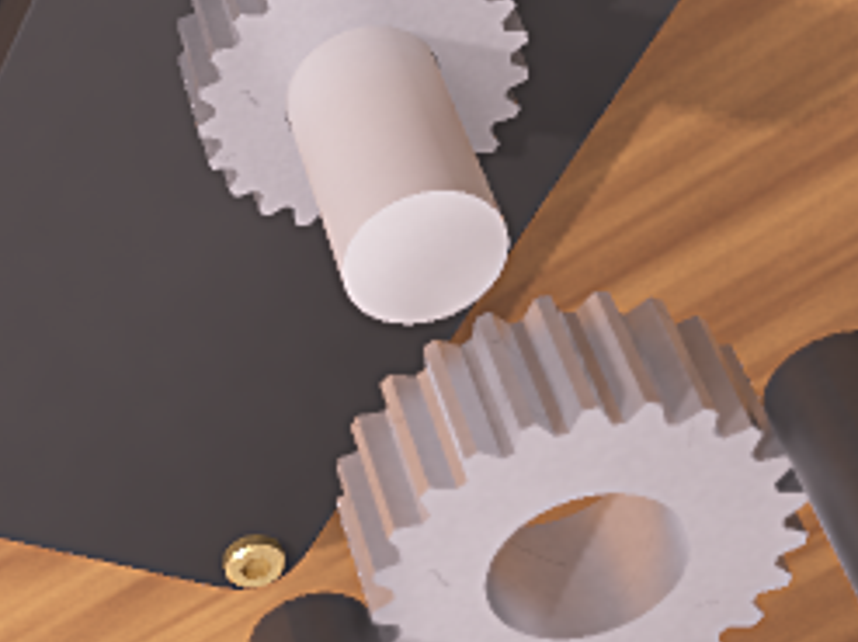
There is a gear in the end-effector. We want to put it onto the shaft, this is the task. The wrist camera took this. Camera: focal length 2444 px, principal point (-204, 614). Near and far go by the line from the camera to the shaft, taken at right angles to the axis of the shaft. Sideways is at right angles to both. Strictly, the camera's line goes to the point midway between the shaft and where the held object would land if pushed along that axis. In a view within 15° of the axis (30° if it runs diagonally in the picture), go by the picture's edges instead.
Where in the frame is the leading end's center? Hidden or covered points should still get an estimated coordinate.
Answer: (541, 455)
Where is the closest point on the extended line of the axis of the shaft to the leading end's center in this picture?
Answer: (522, 517)
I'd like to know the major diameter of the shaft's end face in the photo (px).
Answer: 171
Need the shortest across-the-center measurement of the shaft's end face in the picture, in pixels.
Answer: 124
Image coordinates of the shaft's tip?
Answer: (425, 258)
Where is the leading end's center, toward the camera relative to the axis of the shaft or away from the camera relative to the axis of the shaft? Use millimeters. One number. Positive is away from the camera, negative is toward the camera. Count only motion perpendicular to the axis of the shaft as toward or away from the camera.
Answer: -5
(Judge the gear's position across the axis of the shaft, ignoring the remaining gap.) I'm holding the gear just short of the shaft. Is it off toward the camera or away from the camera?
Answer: It's off toward the camera.
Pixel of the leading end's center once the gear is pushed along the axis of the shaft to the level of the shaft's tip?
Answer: (439, 198)
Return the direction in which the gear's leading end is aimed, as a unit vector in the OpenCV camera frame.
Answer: [-0.05, -0.71, 0.70]
